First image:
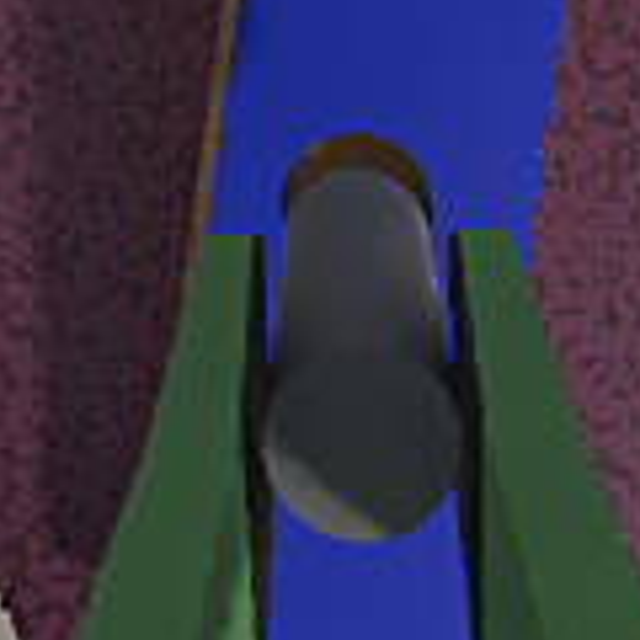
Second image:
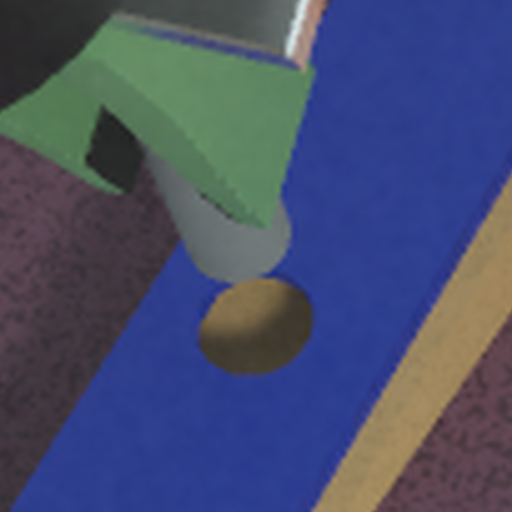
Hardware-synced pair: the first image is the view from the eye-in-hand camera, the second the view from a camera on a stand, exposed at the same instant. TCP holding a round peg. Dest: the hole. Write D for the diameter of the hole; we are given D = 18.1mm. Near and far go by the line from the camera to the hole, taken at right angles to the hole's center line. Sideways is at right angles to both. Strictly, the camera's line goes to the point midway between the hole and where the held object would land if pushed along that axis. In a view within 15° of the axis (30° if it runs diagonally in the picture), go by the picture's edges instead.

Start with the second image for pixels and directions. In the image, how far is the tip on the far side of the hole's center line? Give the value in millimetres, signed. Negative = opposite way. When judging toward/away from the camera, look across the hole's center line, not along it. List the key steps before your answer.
The second image: tip at (238, 235), hole at (253, 321)
The first image: tip at (355, 241), hole at (355, 208)
Let g be the gap along the axis, d the offset away from the second image's camera, and s the offset to the right in the second image
s ≈ 2.5 mm
In the second image it looks 12.5 mm out along the axis: 0.47 g + 0.88 d - 0.01 s = 12.5
In the first image it looks 3.2 mm out along the axis: 0.34 g - 0.73 d - 0.59 s = 3.2
Solving: g = 20.6 mm, d = 3.2 mm
So: 3.2
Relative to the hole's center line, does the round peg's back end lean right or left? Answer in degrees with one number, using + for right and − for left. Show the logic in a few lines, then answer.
Tip at (238, 235)
10 mm back along its center line: (225, 203)
If it were straight, that would be at (225, 202)
The difference has a component of 0.8 px left
At about 7.12 px/mm, that's 0.8 / 7.12 = 0.1 mm
Its back end leans asin(0.1 / 10) = 1° that way, so its tip points right
So: -1
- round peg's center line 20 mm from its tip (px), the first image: (358, 333)
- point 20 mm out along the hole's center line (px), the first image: (357, 278)
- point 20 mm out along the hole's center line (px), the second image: (229, 260)
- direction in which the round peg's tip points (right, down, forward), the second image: [0.13, 0.41, 0.90]
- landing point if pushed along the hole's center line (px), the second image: (262, 298)
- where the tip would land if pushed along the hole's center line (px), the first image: (353, 174)
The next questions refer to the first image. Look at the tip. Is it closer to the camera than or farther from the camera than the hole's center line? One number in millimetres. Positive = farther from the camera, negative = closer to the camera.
-4.0
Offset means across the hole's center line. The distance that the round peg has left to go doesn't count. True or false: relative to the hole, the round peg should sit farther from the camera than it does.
True
